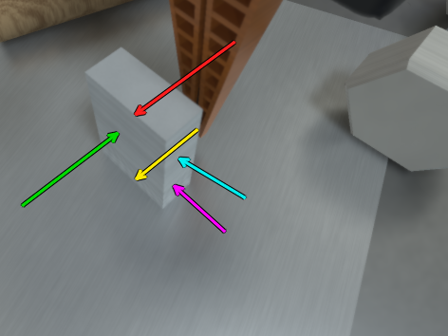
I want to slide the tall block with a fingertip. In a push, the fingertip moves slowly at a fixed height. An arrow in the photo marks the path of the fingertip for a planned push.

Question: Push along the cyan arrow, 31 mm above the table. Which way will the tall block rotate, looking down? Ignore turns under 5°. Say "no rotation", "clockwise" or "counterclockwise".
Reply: no rotation
